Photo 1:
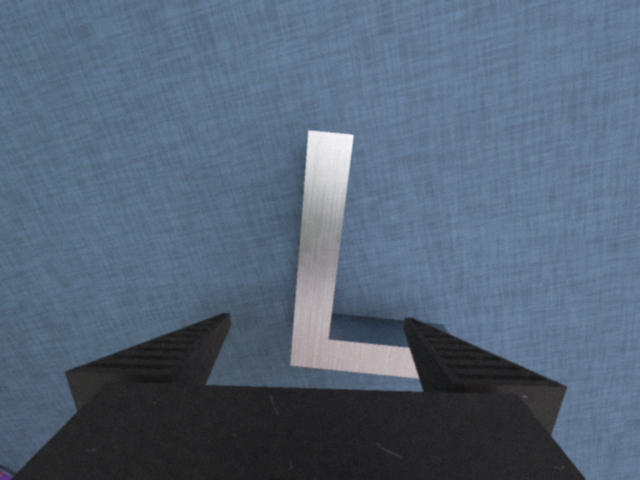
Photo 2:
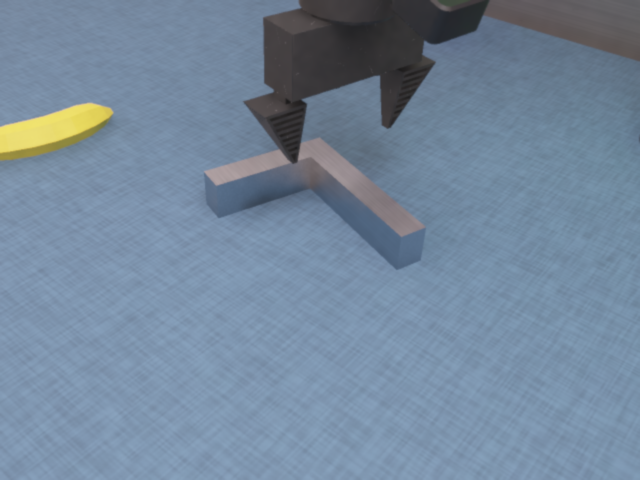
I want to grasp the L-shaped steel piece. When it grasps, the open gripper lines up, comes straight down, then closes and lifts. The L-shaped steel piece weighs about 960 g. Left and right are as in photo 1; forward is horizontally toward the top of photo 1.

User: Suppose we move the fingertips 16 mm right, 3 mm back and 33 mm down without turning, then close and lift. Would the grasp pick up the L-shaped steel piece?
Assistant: Yes

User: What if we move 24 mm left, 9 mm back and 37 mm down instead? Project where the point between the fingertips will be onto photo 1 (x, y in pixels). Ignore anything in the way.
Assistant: [279, 298]

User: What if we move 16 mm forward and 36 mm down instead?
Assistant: [319, 262]

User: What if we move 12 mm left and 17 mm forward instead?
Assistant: [288, 287]

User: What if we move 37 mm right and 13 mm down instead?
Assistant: [389, 307]
